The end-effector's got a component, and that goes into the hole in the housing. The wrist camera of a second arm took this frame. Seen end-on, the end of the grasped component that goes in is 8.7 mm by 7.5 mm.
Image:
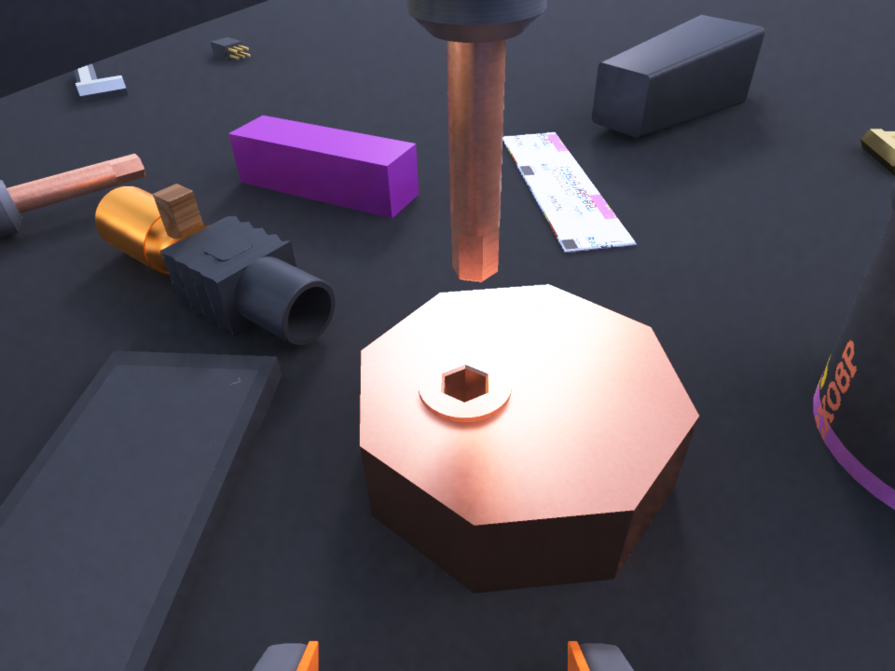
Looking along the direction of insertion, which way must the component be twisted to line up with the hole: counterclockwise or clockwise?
clockwise
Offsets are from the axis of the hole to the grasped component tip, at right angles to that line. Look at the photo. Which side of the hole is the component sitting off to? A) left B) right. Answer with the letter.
B
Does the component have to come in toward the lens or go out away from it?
in
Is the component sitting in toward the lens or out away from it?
out
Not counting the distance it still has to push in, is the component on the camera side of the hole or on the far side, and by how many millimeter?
On the far side, 12.3 mm.
